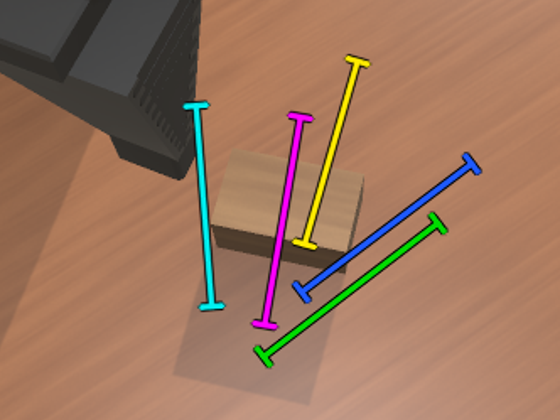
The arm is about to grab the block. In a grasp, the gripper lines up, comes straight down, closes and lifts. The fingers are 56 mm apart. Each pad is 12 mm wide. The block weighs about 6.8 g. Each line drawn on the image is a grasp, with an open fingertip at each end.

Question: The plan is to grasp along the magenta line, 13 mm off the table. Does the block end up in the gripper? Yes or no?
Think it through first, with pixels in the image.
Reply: Open fingertips: [264, 324] and [300, 117]
Way in: clear.
The fingers overlap it by 3 mm from their tips.
Width at the pads: 20 mm
Once gripped, the pads press on it head-on.
Weight: about 6.8 g
Center of mass: [289, 211], 1 mm horizontally from the middle of where it's gripped
The pads can hold that.
Answer: Yes
